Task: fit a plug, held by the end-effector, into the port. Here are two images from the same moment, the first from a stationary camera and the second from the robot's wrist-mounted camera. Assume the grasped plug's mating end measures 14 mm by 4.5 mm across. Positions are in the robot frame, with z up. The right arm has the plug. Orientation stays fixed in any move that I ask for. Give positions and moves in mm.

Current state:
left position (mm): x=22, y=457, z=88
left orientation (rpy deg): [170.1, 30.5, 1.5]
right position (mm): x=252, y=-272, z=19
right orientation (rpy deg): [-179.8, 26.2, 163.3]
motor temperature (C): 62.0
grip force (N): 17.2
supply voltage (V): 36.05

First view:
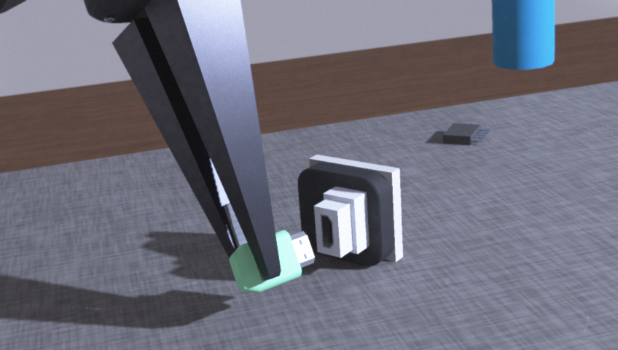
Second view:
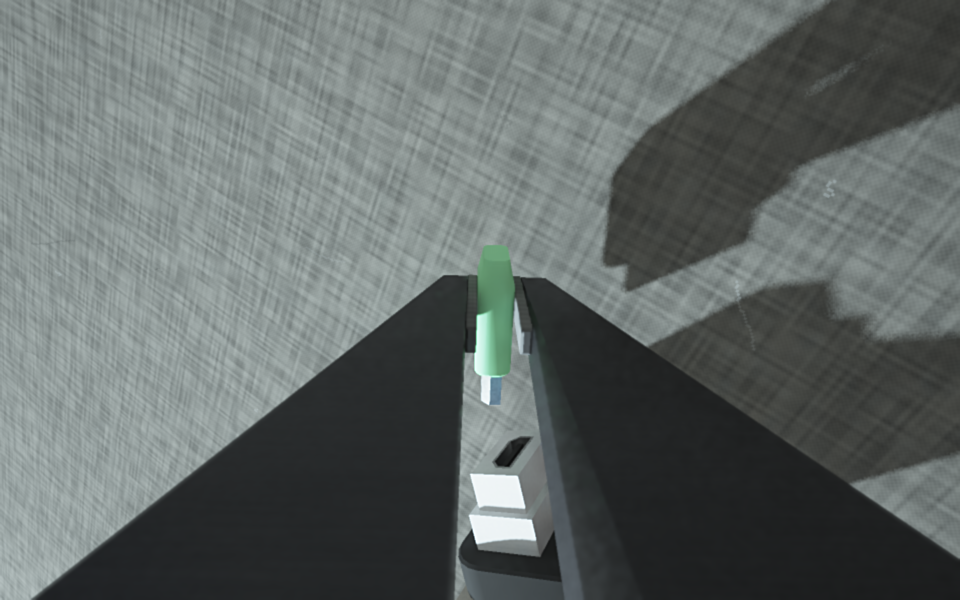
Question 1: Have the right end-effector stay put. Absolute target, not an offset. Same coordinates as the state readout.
x=252, y=-272, z=19
